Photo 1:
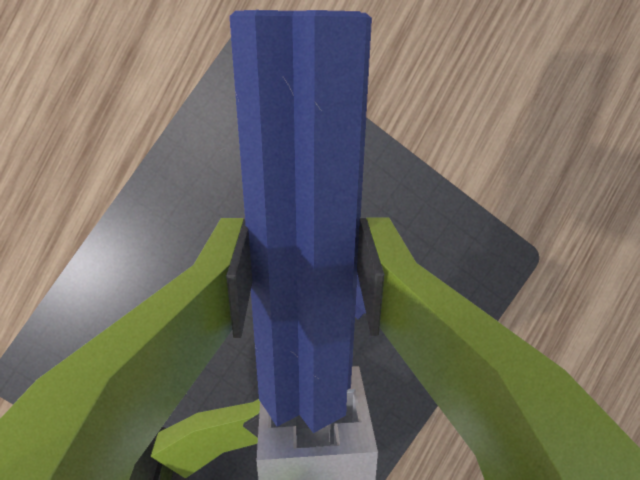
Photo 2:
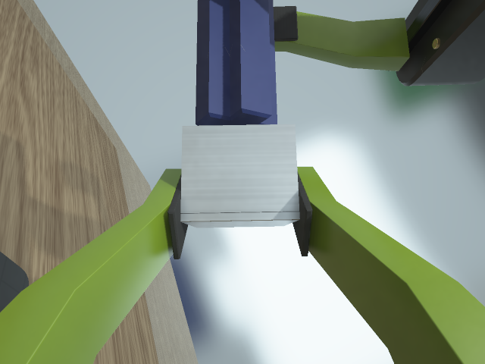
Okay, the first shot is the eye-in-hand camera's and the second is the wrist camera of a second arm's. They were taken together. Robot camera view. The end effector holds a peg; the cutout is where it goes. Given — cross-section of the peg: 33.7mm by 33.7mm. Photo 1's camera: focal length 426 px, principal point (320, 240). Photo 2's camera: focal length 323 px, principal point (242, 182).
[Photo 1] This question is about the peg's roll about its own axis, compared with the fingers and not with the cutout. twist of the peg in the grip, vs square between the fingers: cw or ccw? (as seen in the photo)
ccw

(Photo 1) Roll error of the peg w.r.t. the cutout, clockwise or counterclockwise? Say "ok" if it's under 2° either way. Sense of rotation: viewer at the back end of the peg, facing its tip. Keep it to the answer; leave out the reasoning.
counterclockwise

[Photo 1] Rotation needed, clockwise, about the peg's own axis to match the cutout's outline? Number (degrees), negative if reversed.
29

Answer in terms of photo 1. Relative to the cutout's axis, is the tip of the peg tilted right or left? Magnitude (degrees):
1° left

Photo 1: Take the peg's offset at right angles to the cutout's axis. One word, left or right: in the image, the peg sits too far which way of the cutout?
left
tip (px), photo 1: (305, 396)
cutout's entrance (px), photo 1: (313, 407)
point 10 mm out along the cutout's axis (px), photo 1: (313, 389)
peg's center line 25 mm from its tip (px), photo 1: (305, 347)
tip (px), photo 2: (237, 128)
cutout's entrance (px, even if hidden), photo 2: (238, 142)
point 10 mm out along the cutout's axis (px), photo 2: (238, 121)
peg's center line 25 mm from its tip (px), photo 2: (236, 76)
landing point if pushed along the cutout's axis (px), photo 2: (237, 140)
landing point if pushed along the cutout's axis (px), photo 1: (306, 406)

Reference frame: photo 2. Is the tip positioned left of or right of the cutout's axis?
left

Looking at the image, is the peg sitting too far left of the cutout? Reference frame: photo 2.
Yes
